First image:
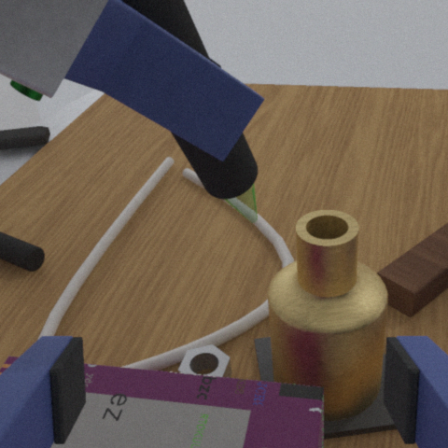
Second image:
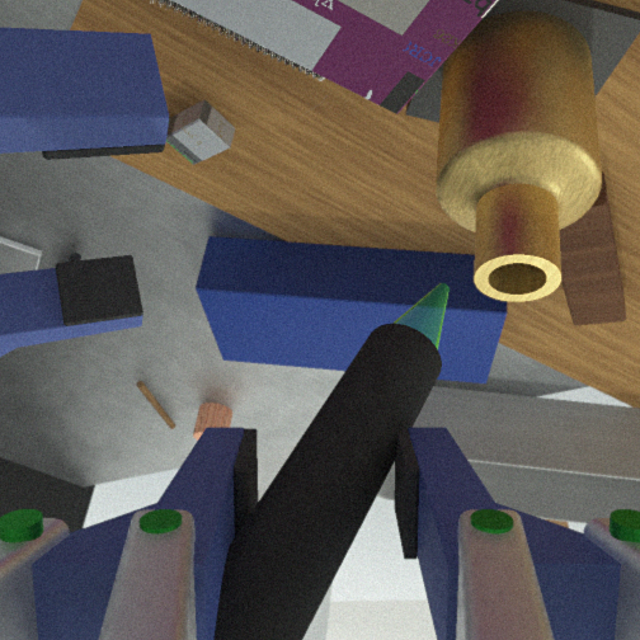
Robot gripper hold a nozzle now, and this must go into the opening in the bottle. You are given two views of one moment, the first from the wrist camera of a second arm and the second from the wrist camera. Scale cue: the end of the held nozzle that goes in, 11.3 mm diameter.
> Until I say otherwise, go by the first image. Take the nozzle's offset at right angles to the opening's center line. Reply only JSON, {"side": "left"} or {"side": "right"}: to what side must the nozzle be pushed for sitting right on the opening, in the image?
{"side": "right"}

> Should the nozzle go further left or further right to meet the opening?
right

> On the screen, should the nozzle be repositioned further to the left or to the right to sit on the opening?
It should be repositioned further to the right.

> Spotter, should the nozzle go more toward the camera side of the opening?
No

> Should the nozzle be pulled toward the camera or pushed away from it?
pushed

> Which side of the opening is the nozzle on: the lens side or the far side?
the lens side

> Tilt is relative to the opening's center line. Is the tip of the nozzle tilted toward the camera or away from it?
away

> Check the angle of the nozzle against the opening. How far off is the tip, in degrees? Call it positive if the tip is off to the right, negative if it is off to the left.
+11°

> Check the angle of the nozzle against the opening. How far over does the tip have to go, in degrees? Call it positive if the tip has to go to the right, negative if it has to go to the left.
-11°

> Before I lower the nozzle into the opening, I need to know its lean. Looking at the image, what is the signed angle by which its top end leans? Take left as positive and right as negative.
11°
